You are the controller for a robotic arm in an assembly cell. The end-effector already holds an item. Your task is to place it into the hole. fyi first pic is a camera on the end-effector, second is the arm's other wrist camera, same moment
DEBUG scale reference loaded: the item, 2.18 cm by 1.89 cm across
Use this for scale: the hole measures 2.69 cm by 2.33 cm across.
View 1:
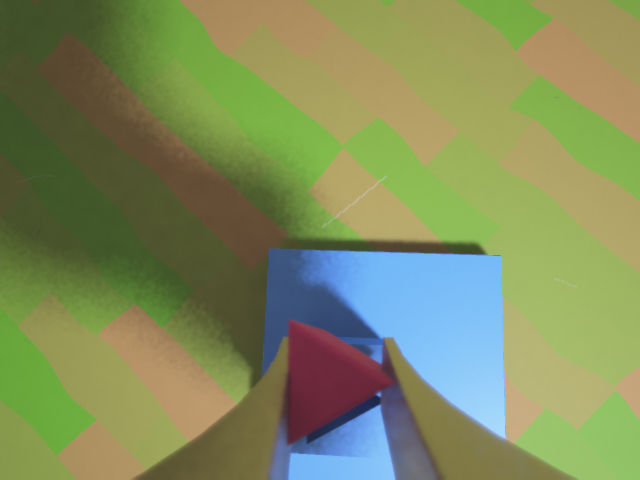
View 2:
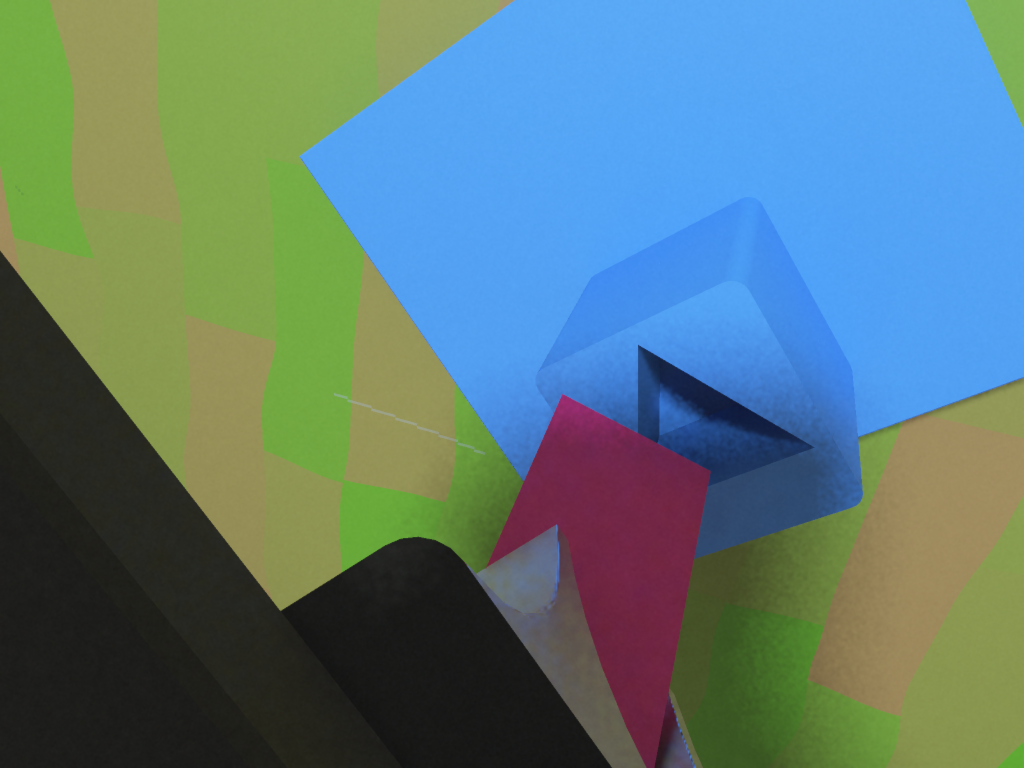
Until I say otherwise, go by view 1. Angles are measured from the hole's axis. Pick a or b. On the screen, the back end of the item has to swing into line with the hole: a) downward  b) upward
a
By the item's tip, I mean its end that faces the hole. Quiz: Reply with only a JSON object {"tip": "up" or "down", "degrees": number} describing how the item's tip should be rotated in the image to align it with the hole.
{"tip": "up", "degrees": 4}
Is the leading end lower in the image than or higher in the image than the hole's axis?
Higher
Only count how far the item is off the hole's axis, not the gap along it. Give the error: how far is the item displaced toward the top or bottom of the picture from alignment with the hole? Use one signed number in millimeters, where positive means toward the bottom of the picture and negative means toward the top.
-9.2 mm
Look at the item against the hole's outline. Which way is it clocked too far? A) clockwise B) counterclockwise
B
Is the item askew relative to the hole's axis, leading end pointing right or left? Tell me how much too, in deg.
5° right
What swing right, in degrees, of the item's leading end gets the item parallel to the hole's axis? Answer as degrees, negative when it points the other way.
-5
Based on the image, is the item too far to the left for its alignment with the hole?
No
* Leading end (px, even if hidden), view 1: (346, 368)
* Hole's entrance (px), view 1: (334, 398)
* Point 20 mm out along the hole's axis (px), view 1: (331, 413)
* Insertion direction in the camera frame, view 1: [0.06, 0.16, 0.99]
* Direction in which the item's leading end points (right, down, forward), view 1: [0.14, 0.23, 0.96]
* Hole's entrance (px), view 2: (694, 437)
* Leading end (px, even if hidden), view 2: (617, 459)
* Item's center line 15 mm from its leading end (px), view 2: (592, 534)
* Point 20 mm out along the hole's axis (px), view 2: (676, 524)
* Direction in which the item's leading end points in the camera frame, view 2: [0.29, -0.55, 0.78]
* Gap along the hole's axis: 4.8 mm
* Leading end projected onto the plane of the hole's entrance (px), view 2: (623, 441)
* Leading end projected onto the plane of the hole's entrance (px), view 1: (346, 366)
